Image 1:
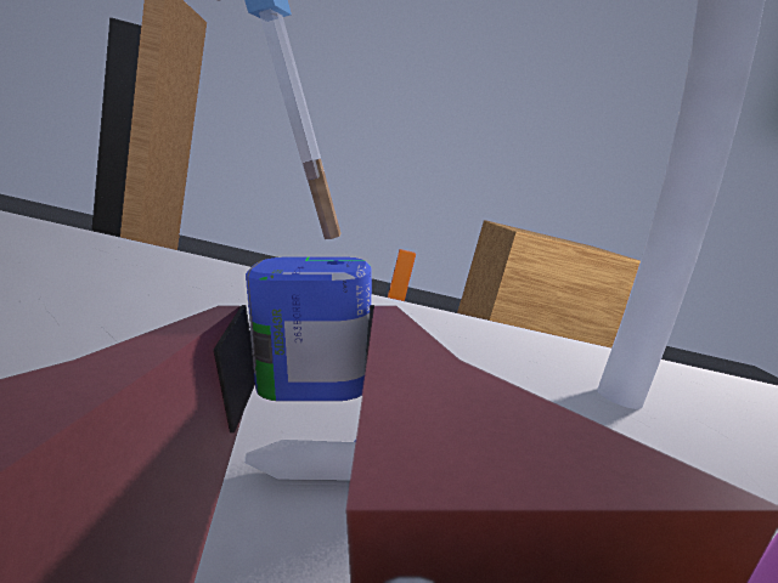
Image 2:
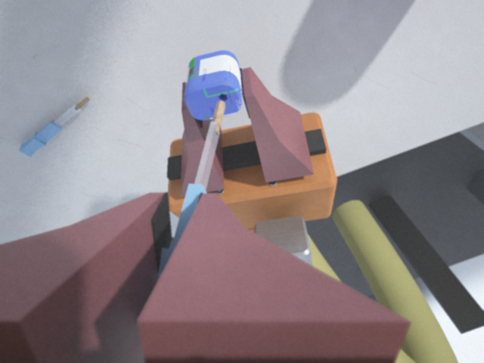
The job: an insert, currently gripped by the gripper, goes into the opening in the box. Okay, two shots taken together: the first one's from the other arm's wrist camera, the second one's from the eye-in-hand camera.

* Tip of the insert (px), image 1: (332,236)
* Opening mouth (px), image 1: (335,262)
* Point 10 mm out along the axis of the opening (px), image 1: (333,213)
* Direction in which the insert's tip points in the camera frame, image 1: [0.22, 0.90, 0.37]
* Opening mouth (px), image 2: (223,97)
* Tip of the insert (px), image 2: (221,103)
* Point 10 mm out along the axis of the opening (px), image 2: (222,113)
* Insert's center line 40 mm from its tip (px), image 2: (199,190)
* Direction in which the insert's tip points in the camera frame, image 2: [0.15, -0.87, 0.47]
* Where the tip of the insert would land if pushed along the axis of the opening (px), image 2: (221,96)
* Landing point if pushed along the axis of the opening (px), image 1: (333,261)
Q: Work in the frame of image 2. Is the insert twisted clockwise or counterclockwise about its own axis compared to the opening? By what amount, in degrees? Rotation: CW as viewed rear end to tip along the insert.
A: Can't tell exactly from this view: probably between 32° clockwise and 0°. A closer look or another angle would help.
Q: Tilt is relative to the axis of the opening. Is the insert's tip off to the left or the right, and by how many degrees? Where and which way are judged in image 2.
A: The right, 10°
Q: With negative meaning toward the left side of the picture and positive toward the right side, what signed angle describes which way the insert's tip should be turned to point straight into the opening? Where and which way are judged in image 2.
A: -10°
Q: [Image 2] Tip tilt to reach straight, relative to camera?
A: 10° away from the camera.
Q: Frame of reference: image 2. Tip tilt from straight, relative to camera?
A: 10° toward the camera.
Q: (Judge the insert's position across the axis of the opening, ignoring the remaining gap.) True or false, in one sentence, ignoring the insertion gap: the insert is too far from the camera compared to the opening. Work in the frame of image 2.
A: False, it is not too far from the camera.
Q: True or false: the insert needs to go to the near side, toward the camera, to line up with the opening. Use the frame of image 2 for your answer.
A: False
